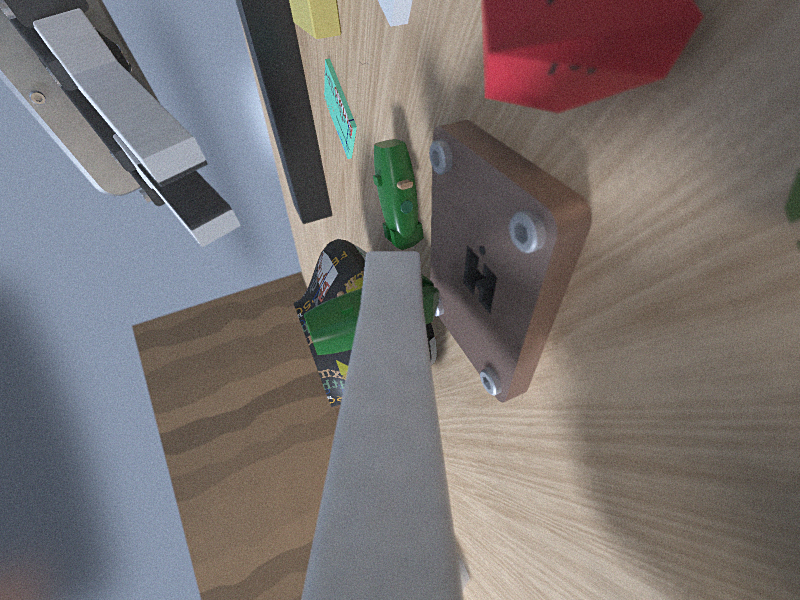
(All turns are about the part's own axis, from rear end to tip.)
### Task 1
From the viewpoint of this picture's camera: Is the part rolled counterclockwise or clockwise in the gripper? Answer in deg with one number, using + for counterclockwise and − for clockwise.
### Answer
5.9
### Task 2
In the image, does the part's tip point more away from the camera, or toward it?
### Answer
Away
